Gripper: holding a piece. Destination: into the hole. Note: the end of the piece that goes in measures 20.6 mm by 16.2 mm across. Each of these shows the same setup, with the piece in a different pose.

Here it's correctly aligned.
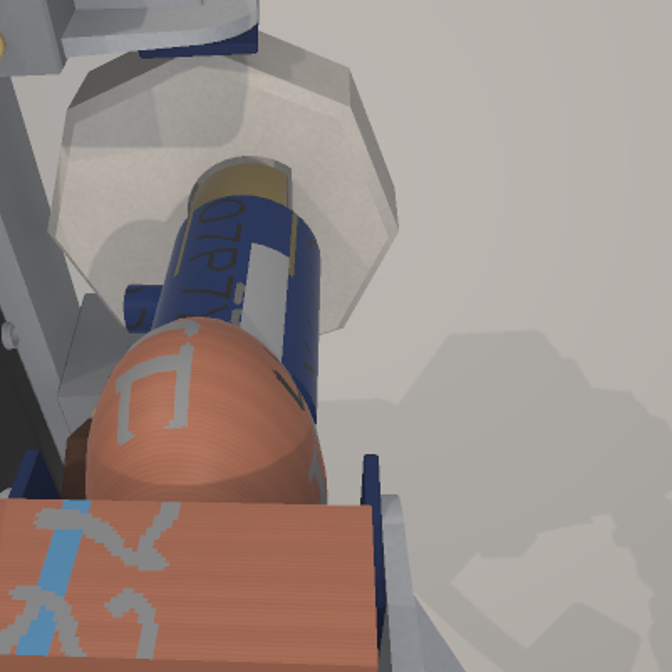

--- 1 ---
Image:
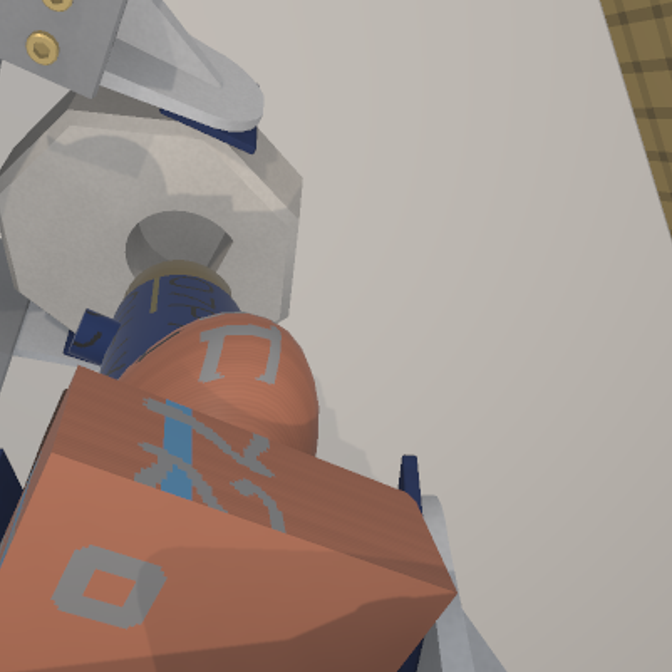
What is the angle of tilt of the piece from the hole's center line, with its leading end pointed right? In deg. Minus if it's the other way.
-4
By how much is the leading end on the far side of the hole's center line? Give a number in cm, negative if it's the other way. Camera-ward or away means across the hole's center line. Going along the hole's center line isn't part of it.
+0.2
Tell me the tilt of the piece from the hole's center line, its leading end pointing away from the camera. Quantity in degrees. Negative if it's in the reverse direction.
+22
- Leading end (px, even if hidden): (180,313)
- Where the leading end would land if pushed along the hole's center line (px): (190,271)

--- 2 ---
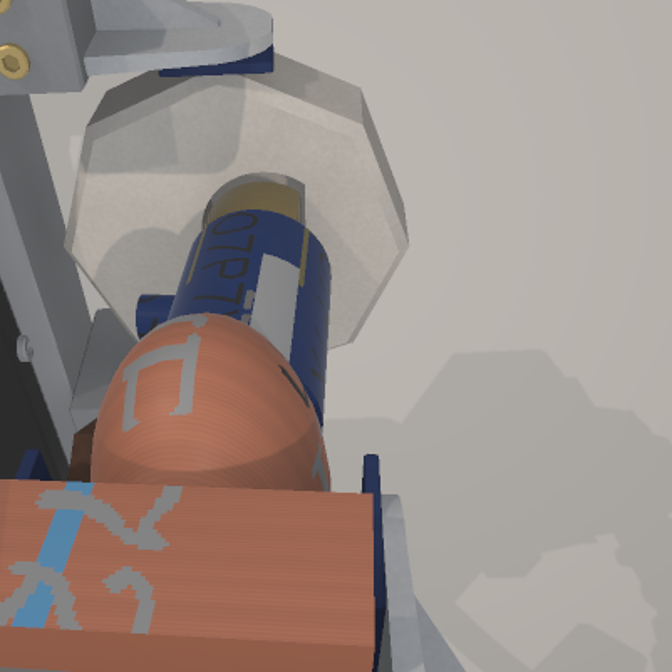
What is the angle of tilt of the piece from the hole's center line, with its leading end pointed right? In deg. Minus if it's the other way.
+2
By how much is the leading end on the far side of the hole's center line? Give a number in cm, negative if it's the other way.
0.0
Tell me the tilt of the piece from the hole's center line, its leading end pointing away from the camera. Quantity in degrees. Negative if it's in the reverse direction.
+1
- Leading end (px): (266,236)
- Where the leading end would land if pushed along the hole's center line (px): (266,234)

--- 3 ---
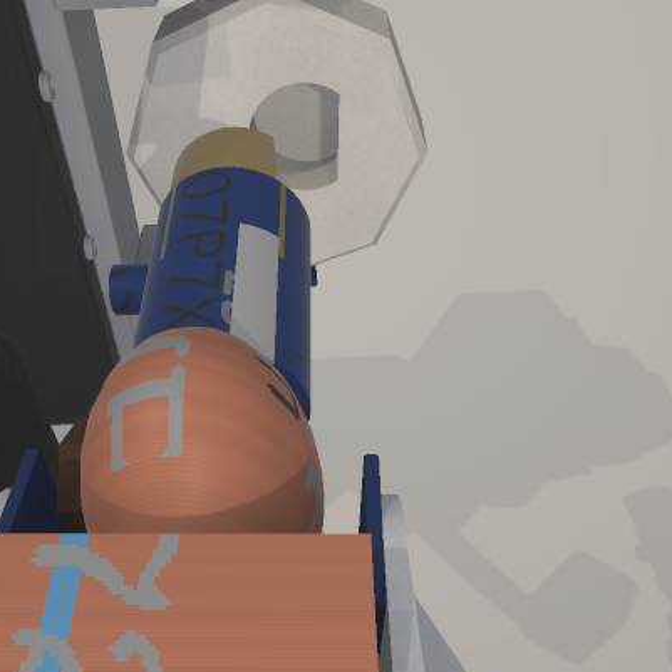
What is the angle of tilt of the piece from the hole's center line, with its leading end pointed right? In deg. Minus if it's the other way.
-2
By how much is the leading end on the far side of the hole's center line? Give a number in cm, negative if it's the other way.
-0.7
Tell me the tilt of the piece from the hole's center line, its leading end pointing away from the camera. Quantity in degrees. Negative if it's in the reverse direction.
-6
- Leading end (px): (239,182)
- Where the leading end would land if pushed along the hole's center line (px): (254,98)

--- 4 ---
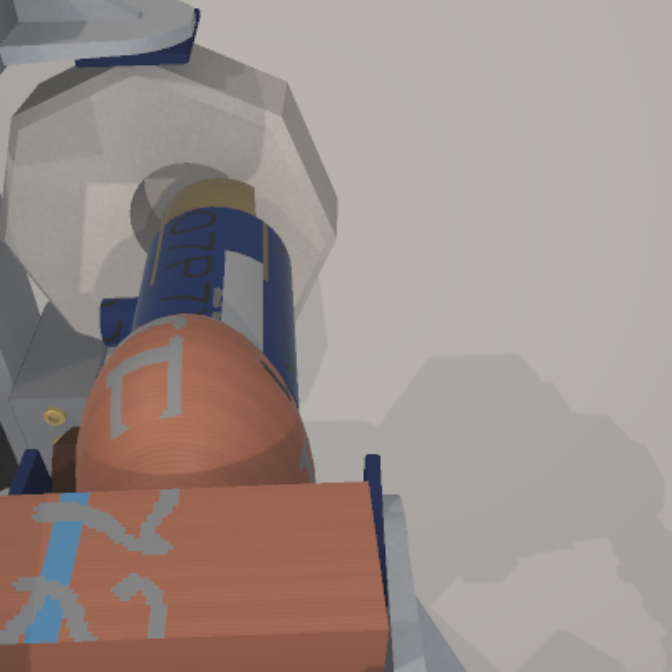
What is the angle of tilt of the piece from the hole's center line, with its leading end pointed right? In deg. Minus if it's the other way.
-5
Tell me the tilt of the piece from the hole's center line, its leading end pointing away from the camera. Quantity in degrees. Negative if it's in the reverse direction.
+2
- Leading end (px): (222,232)
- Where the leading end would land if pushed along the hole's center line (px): (224,225)

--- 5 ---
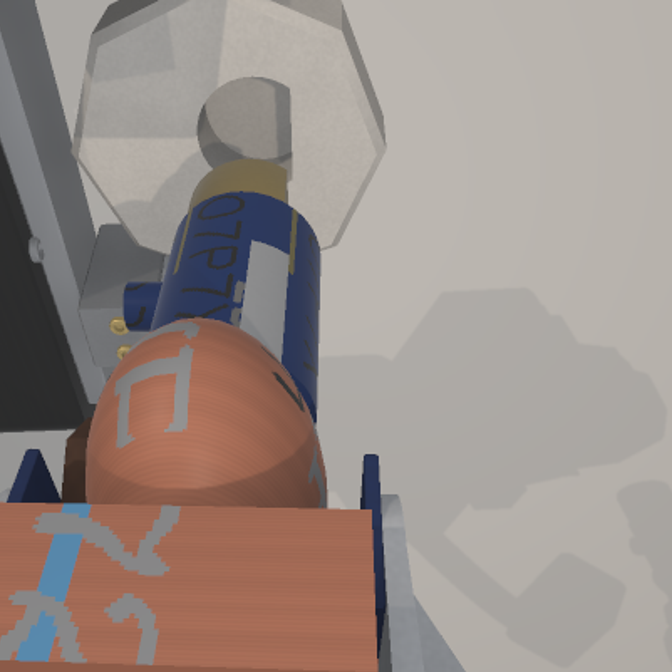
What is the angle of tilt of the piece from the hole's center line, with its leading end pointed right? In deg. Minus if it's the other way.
0
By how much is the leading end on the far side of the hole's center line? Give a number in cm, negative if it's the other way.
+0.1
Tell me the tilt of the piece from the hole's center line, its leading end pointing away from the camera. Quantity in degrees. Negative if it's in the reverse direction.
0
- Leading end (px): (253,214)
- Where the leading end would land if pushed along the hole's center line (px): (263,144)

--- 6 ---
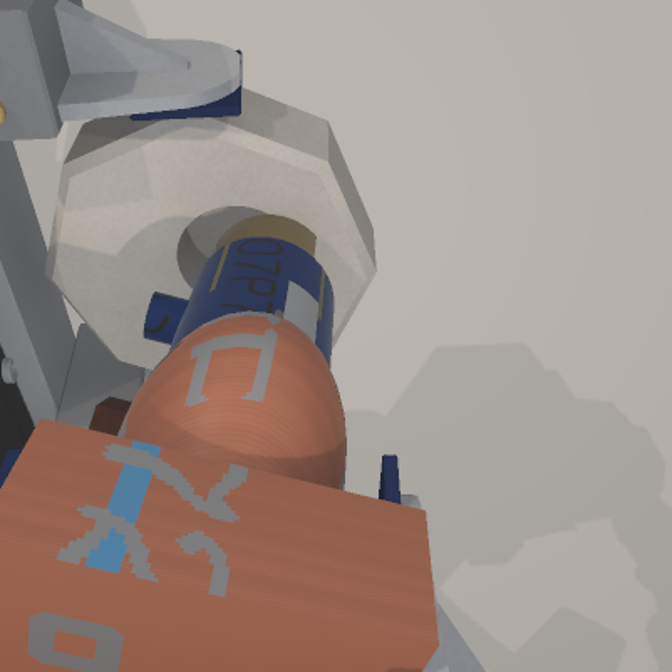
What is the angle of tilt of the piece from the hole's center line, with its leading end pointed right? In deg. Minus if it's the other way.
+4
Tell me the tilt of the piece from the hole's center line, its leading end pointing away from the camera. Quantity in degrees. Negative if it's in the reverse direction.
+9
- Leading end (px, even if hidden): (271,269)
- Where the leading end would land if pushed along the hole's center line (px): (271,262)
